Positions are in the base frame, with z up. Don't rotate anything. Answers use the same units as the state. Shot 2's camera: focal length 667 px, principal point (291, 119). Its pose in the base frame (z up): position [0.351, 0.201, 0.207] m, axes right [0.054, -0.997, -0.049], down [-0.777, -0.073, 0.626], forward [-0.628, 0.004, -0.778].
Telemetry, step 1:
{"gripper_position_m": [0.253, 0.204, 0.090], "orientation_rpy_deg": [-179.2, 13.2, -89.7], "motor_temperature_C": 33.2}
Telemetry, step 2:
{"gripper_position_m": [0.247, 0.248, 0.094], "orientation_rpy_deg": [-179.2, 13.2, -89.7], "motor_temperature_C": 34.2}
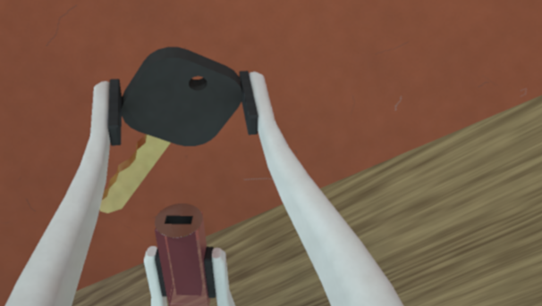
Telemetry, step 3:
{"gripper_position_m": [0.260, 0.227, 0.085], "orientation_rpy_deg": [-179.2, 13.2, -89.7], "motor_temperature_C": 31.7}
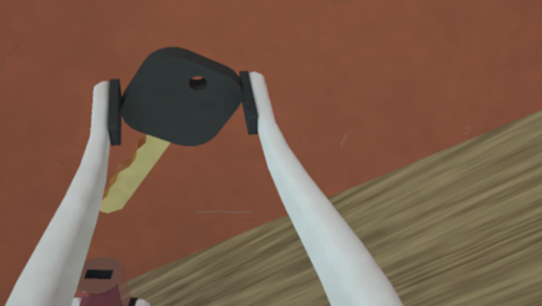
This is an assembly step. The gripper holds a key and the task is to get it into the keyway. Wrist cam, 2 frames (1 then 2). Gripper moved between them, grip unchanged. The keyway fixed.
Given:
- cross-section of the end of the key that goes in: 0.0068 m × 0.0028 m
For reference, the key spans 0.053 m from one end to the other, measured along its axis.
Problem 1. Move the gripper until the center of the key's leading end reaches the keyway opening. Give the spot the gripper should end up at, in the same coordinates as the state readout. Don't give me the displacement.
[0.237, 0.230, 0.088]

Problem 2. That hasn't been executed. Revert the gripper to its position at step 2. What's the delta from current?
[-0.013, 0.021, 0.009]

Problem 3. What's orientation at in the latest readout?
[-179.2, 13.2, -89.7]
